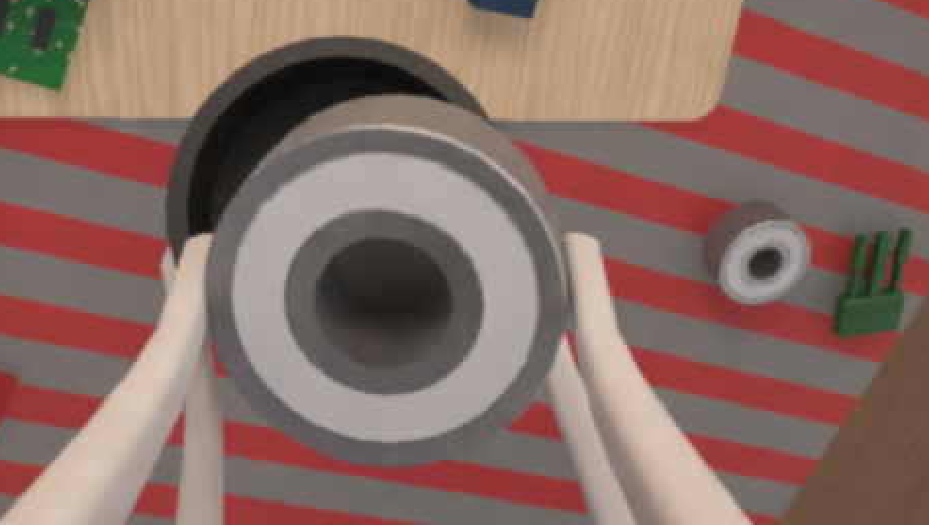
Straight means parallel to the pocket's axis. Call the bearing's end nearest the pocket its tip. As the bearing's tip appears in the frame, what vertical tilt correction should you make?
Tip tilted down

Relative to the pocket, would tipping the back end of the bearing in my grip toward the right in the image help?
Yes

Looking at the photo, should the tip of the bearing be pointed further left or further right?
It should be pointed further left.

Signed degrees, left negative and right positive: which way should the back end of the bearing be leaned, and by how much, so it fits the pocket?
+4°

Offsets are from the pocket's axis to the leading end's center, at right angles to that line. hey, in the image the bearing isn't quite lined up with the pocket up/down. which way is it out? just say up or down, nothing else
down

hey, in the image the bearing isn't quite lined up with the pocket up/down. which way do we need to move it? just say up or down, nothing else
up

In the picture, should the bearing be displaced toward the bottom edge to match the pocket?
No

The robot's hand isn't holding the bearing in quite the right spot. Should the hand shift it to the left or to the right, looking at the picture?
It should shift it to the left.

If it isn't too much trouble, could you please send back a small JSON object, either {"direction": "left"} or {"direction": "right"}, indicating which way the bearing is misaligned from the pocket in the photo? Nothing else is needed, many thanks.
{"direction": "right"}
